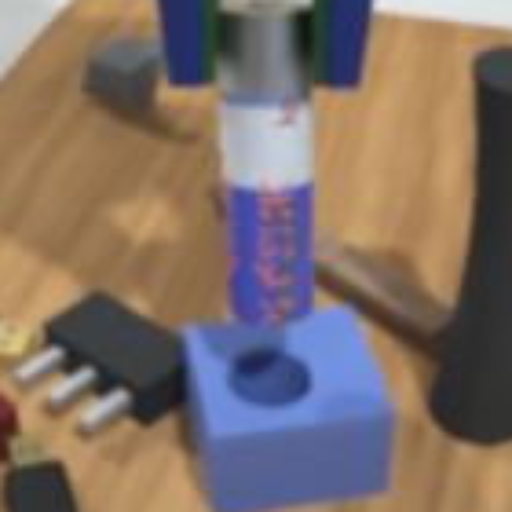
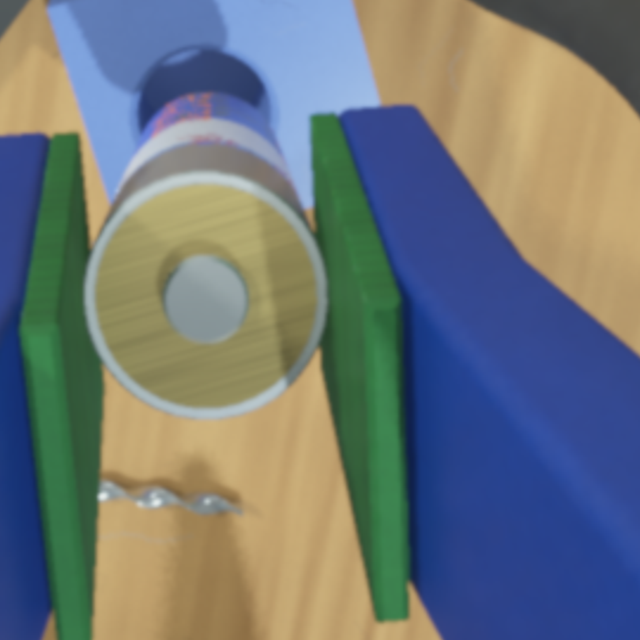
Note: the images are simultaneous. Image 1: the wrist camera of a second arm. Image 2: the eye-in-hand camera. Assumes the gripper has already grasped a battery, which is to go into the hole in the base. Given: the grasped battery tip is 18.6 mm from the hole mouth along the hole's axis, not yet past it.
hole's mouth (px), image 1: [270, 375]
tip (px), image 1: [271, 308]
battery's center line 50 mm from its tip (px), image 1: [266, 78]
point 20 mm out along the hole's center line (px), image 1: [271, 304]
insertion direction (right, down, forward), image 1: [0.01, 0.74, 0.67]
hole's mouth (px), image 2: [204, 116]
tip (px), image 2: [209, 165]
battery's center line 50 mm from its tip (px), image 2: [206, 252]
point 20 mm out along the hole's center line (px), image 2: [209, 171]
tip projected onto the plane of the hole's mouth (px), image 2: [204, 115]
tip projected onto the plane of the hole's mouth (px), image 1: [270, 375]

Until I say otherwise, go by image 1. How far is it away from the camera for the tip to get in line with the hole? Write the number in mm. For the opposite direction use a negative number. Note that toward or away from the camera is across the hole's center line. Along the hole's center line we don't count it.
-0.2

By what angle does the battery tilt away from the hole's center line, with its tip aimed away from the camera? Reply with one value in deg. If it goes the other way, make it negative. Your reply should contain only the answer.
-13

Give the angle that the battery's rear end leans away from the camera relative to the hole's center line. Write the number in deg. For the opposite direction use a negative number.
13

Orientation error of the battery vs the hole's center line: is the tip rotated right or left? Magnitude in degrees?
right, 1°

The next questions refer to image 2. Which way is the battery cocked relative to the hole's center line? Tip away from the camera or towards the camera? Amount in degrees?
away, 13°

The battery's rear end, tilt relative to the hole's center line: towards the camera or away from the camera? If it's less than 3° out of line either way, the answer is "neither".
towards
